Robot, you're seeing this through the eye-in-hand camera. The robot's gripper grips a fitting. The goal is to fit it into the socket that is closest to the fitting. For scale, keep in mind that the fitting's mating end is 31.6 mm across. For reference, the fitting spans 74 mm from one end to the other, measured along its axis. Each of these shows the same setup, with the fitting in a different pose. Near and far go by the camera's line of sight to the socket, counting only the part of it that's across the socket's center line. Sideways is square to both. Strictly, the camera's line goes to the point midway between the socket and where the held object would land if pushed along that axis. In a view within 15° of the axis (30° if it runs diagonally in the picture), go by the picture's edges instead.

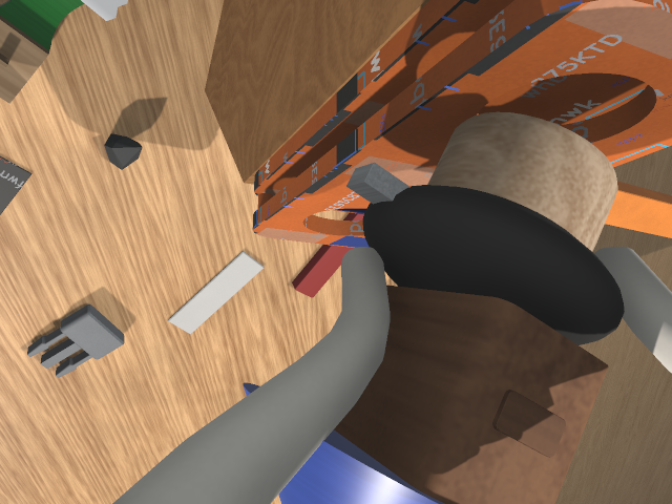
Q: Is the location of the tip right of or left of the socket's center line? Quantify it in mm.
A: 5.5 mm left
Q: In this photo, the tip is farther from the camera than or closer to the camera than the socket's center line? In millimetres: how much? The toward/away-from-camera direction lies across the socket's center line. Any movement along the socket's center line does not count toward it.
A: 2.2 mm closer
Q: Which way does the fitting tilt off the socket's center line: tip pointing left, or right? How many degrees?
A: 25° right
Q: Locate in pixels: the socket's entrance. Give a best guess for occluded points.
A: (560, 117)
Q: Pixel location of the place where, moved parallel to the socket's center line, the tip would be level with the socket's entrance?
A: (529, 117)
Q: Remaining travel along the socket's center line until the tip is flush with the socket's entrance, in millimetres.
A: 8.8 mm

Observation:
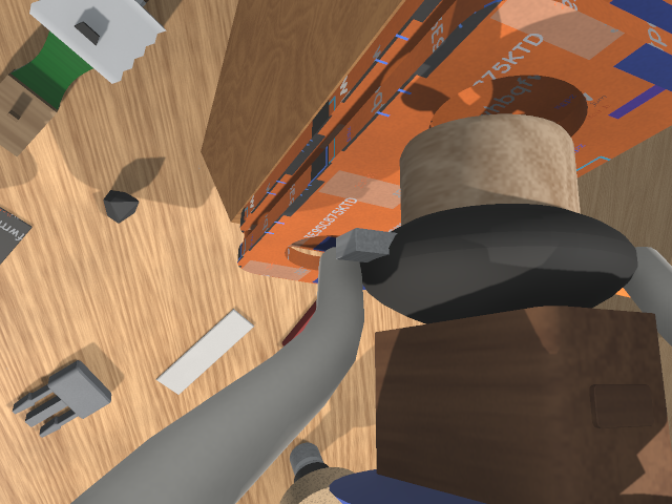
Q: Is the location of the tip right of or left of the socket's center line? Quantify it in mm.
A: 4.8 mm left
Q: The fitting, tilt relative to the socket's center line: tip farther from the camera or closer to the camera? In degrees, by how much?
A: 9° closer
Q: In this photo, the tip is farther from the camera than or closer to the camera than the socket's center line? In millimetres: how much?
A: 12.6 mm closer
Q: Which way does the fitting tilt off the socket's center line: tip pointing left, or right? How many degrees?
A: 3° right
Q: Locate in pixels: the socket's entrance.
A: (505, 124)
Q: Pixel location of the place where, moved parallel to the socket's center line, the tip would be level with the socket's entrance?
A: (477, 94)
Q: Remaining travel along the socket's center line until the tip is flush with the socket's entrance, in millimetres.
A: 12.8 mm

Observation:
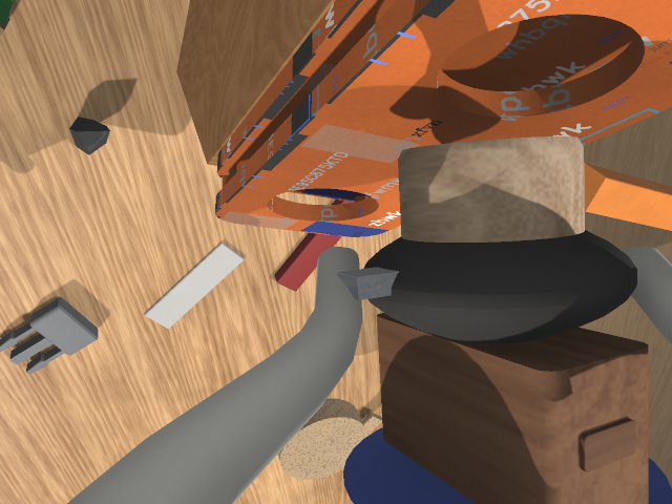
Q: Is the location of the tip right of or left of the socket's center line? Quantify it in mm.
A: 8.7 mm left
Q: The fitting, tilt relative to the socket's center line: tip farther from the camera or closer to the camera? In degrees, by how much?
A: 19° closer
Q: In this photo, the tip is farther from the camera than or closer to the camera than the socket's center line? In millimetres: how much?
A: 5.4 mm farther
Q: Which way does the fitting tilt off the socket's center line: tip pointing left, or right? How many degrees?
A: 2° right
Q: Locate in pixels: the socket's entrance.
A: (535, 74)
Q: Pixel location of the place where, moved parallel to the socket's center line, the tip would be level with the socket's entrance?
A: (484, 96)
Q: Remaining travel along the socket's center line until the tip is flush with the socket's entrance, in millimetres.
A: 9.4 mm

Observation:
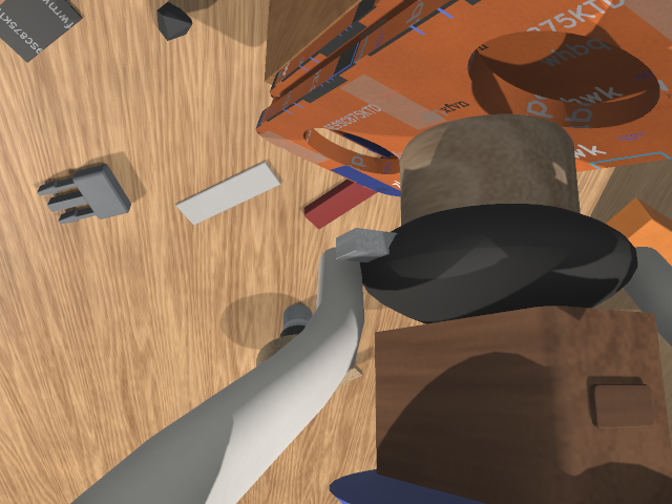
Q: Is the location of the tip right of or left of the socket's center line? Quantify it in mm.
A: 9.3 mm left
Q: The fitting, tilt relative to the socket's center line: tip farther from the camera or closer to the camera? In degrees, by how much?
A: 2° farther
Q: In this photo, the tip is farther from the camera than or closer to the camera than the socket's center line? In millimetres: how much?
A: 6.6 mm farther
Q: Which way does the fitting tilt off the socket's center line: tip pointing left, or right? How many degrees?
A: 19° left
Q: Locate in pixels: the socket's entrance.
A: (557, 85)
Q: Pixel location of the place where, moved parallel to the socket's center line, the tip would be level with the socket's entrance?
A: (502, 90)
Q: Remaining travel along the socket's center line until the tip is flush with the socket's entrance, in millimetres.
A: 12.4 mm
